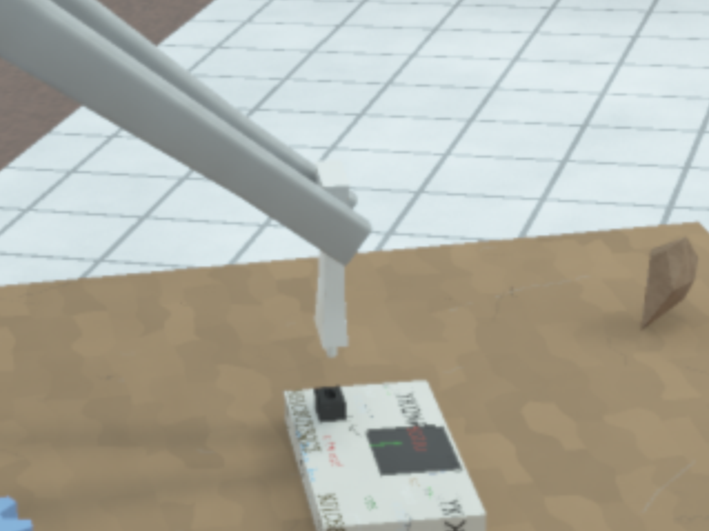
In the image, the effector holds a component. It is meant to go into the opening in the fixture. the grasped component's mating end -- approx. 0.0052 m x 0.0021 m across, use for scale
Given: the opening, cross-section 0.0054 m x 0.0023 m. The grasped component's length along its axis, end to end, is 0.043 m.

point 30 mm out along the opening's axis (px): (327, 269)
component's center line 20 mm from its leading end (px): (331, 270)
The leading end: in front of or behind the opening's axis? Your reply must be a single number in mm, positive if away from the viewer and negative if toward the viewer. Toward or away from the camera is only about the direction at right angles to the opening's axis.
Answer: -1.2
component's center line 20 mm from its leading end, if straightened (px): (329, 267)
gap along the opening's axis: 10.8 mm
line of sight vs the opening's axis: 66.5°
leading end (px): (331, 352)
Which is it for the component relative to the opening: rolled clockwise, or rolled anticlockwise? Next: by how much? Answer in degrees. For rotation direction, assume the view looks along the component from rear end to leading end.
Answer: Unclear from this view: probably between 21.0° clockwise and 24.0° anticlockwise. I'd look again from closer, or from another side.
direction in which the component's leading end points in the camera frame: [0.02, 0.82, 0.57]
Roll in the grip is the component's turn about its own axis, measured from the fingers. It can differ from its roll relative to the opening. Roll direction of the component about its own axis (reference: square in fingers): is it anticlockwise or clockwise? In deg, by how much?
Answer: Hard to tell from this view: probably between 21.0° clockwise and 25.0° anticlockwise. A closer look or another angle would help.
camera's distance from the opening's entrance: 49.9 cm
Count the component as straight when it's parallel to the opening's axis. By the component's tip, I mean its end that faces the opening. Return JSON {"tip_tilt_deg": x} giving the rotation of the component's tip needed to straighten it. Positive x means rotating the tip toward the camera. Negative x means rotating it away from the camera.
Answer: {"tip_tilt_deg": 4.7}
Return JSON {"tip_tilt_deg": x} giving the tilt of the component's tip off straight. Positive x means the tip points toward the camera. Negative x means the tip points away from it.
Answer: {"tip_tilt_deg": -4.7}
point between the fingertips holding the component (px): (349, 228)
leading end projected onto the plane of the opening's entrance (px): (331, 396)
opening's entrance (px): (329, 393)
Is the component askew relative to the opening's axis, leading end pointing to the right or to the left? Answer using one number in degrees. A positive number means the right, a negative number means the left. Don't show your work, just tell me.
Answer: -1.3
